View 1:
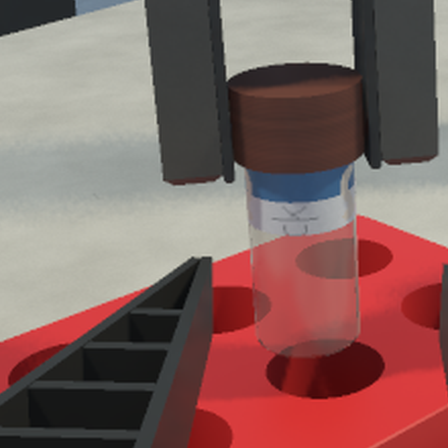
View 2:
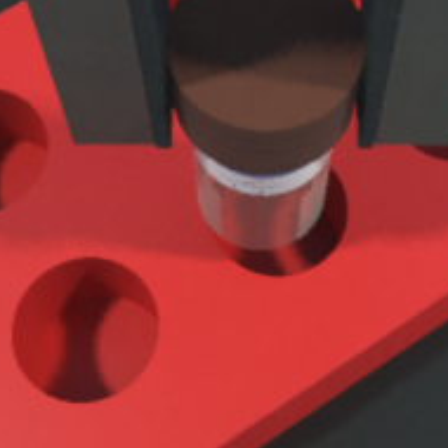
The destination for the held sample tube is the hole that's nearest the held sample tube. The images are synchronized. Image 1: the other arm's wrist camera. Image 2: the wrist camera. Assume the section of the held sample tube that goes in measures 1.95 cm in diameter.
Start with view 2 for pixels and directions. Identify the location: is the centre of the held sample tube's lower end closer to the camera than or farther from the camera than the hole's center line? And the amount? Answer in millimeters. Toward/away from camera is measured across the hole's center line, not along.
farther, 0.2 mm
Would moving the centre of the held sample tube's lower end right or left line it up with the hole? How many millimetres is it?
right, 2.7 mm
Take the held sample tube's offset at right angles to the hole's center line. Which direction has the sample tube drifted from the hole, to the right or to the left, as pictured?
It has drifted to the left.
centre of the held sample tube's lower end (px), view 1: (308, 335)
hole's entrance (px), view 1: (325, 367)
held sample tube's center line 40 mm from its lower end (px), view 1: (297, 130)
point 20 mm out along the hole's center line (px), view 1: (318, 270)
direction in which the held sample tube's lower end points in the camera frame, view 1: [0.04, 0.95, 0.30]
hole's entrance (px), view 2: (277, 208)
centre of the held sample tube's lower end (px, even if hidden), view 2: (260, 191)
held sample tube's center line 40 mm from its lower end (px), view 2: (264, 75)
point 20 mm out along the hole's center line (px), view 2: (279, 160)
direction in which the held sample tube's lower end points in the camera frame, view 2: [-0.01, 0.45, 0.89]
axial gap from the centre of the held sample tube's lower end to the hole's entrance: 6.9 mm
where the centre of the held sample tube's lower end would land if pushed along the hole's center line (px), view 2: (260, 207)
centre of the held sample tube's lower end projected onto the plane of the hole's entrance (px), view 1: (310, 368)
